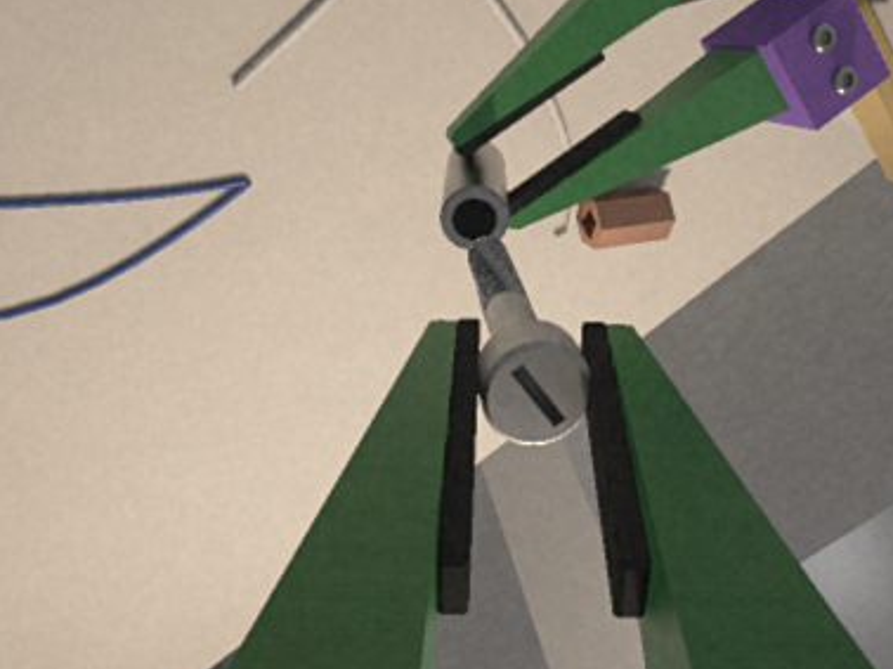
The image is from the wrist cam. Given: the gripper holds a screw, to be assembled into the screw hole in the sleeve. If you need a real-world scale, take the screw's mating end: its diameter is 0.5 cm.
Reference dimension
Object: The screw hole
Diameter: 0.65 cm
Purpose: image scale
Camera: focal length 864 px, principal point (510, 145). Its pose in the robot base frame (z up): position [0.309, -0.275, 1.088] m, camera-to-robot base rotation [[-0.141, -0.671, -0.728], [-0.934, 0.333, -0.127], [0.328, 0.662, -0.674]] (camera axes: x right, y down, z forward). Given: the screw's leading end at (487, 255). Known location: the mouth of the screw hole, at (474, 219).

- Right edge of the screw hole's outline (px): (497, 219)
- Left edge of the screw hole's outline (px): (451, 219)
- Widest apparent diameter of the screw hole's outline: 46 px
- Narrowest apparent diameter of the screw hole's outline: 43 px
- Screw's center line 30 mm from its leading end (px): (531, 376)
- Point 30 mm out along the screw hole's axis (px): (472, 321)
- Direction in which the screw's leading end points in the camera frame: [-0.15, -0.23, 0.96]
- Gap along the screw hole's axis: 19 mm
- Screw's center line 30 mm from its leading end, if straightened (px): (489, 396)
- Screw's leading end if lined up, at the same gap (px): (473, 277)
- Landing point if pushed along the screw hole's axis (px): (486, 200)
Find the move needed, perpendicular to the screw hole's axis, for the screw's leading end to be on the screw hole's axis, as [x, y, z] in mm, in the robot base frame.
[-2.2, 2.4, 0.7]
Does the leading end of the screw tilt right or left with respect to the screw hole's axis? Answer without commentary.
Left
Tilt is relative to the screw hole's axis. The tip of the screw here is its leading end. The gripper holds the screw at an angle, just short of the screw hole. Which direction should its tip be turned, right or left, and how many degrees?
Right, 7 degrees
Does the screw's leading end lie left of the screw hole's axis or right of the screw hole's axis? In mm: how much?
Right, 2 mm
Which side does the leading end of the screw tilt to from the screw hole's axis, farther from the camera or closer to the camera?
Farther
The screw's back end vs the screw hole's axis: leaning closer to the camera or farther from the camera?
Closer
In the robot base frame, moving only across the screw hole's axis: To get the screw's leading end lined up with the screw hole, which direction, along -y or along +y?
+y
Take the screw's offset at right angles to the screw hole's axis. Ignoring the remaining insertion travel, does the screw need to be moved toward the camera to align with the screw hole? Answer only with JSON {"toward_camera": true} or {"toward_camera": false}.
{"toward_camera": false}
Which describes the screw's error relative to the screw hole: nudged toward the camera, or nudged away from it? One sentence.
It's nudged toward the camera.
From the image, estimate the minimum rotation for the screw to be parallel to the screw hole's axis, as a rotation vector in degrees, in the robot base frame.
[-6, -1, 4]
